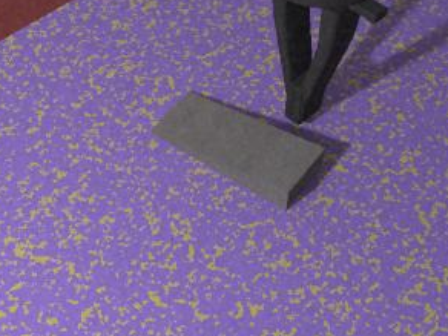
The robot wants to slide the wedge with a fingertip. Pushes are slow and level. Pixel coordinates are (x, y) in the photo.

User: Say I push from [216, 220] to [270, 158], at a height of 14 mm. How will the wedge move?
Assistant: It slides, and turns counterclockwise by about 25° (seen from above).
